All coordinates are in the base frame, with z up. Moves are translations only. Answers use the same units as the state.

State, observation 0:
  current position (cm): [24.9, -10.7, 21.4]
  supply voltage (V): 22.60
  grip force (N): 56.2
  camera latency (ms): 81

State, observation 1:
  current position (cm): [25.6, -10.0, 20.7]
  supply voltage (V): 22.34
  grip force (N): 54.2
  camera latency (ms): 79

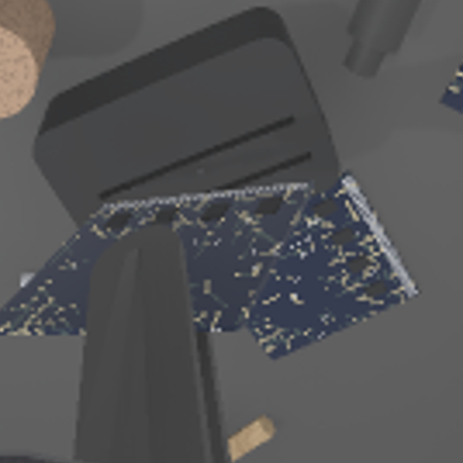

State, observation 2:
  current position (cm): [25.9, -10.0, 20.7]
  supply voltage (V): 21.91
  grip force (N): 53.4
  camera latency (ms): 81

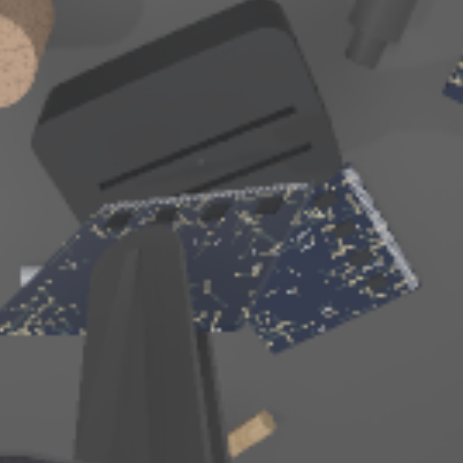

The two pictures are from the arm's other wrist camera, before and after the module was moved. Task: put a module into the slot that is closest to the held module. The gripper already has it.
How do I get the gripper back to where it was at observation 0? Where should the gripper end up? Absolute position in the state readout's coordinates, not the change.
[24.9, -10.7, 21.4]
